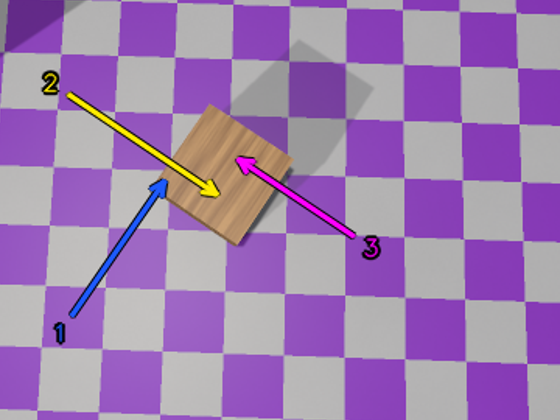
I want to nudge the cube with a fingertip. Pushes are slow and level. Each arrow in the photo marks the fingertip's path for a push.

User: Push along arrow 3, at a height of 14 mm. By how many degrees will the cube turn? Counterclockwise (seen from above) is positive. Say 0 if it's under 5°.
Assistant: 48
